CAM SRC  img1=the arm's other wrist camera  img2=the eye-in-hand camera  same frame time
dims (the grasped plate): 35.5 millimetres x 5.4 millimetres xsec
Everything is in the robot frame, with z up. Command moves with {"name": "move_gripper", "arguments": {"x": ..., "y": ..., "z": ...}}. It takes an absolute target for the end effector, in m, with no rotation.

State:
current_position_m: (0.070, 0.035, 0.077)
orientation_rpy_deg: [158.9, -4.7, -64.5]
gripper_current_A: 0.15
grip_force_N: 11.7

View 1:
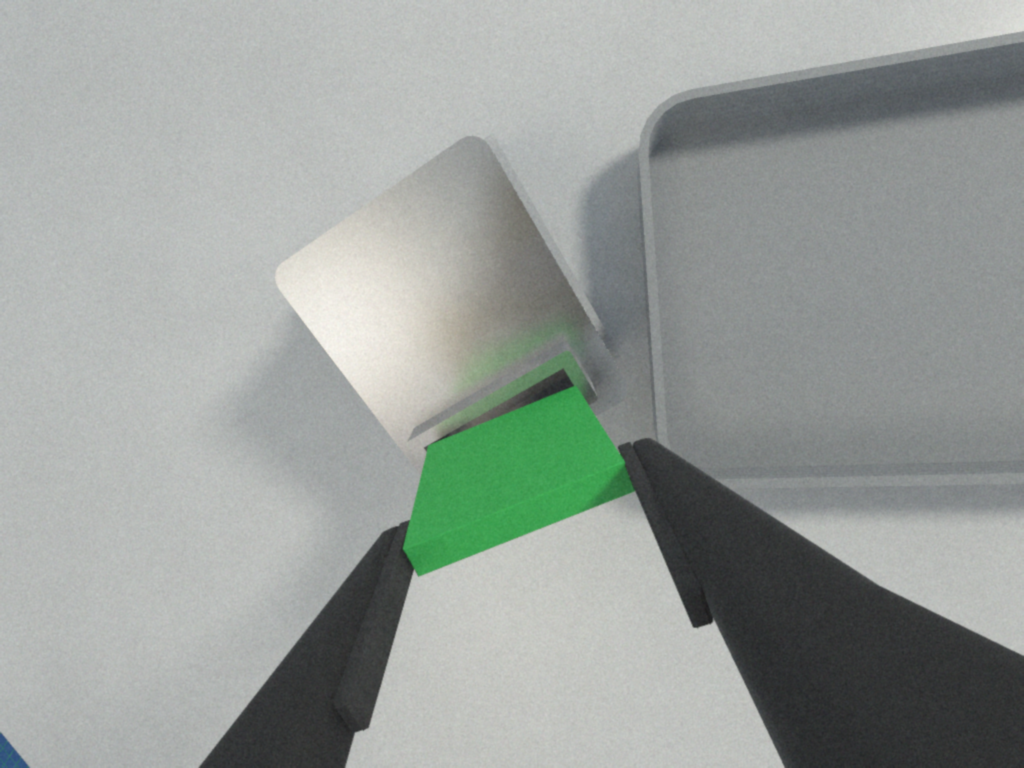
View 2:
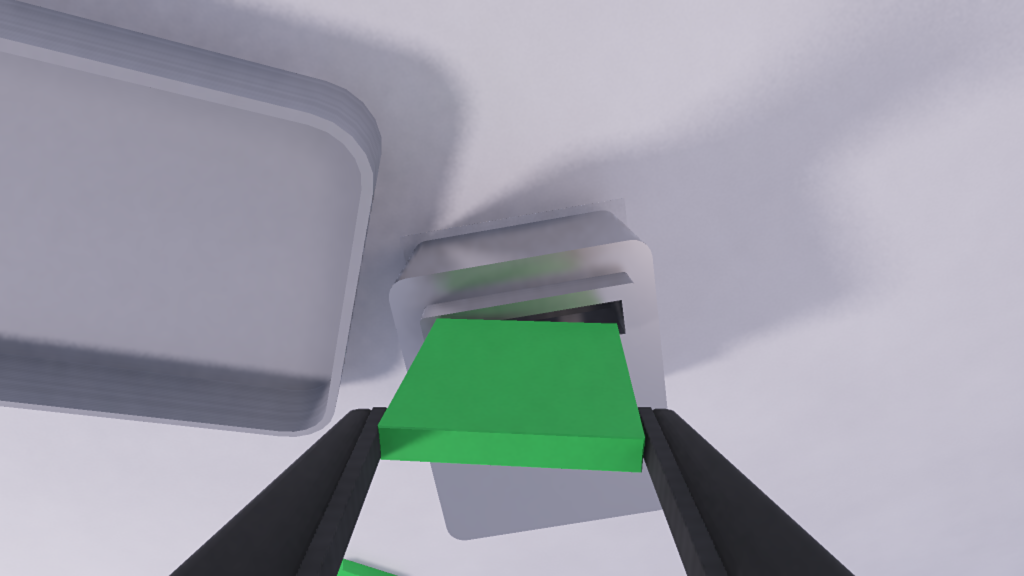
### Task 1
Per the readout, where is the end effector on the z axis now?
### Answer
0.077 m
